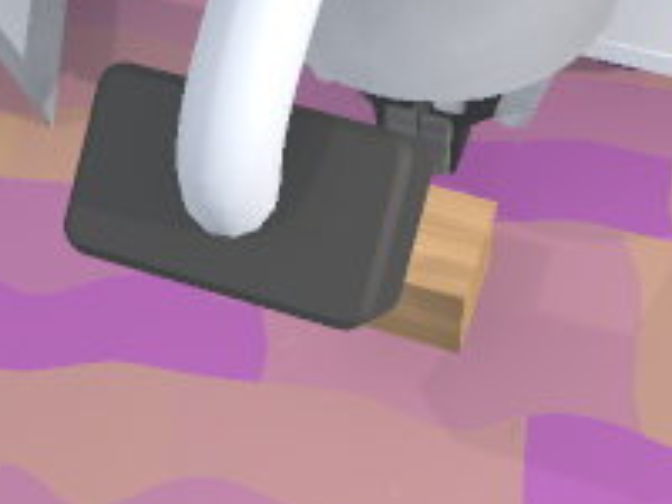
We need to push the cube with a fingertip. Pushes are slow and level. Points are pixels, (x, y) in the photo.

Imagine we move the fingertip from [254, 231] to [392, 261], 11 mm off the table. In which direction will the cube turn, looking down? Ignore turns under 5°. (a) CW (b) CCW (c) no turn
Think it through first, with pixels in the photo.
In the photo, it goes mostly right.
The center of mass is at [423, 264]. Projected to the push's height, it's at [422, 268].
The push's line passes through the center of mass.
Pushing right, through the center of mass, slides it with almost no turn.
Answer: c
